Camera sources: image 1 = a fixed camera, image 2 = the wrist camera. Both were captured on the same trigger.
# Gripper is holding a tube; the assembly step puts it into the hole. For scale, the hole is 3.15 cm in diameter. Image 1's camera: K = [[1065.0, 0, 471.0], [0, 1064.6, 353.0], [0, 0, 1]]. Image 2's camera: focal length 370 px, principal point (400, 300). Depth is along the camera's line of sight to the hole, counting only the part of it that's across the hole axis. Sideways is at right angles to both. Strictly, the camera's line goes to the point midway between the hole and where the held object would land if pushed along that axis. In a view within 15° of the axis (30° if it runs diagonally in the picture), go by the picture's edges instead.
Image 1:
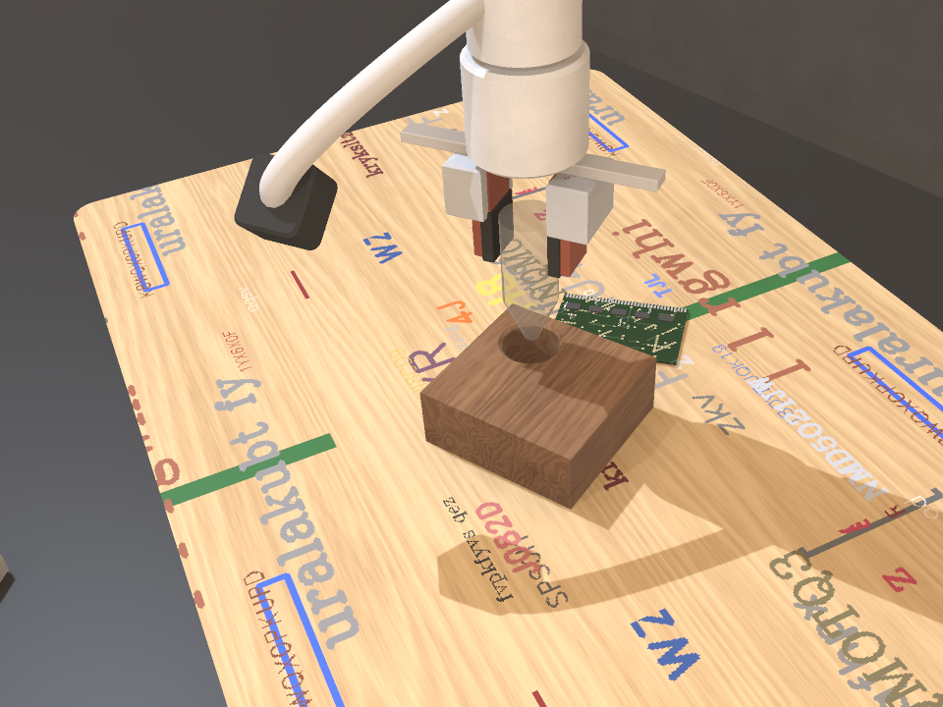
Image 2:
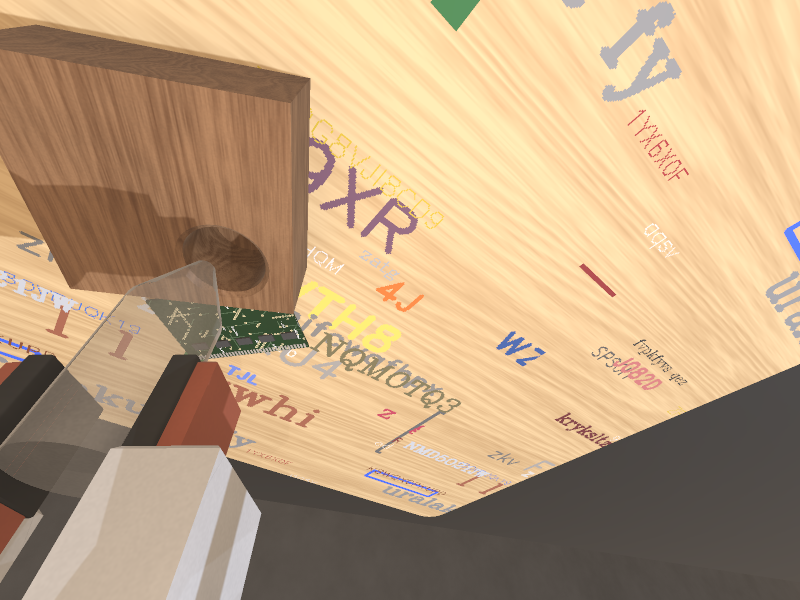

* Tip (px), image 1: (531, 335)
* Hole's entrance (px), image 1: (530, 341)
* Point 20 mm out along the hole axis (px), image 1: (529, 312)
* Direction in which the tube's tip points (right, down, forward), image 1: [0.06, 0.76, 0.64]
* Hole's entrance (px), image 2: (223, 264)
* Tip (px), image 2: (205, 268)
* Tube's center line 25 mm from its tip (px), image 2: (175, 314)
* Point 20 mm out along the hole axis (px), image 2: (203, 297)
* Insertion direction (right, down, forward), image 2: [-0.02, -0.66, 0.75]
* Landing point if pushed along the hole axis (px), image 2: (213, 255)
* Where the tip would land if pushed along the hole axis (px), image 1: (532, 347)
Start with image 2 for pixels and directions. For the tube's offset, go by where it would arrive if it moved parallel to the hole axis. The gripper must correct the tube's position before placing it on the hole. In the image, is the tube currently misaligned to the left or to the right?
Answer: To the left
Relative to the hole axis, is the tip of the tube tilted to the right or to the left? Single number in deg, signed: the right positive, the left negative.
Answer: 0
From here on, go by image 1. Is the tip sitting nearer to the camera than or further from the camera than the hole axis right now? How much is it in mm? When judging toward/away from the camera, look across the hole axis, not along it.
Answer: Nearer, 4.9 mm
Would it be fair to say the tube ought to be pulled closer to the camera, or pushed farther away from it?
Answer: pushed
